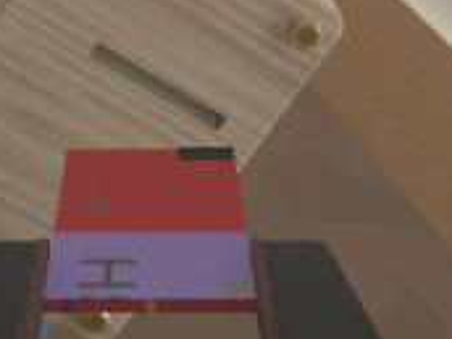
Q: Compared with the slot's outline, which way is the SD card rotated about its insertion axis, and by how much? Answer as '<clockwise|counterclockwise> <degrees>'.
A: counterclockwise 33
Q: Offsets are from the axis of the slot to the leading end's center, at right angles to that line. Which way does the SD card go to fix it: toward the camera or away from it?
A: Toward the camera, 1.0 mm.
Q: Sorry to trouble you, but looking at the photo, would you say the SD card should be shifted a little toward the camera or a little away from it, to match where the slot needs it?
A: toward
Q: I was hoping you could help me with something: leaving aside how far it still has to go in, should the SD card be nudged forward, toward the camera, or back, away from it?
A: forward
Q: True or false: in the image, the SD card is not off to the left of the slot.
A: False
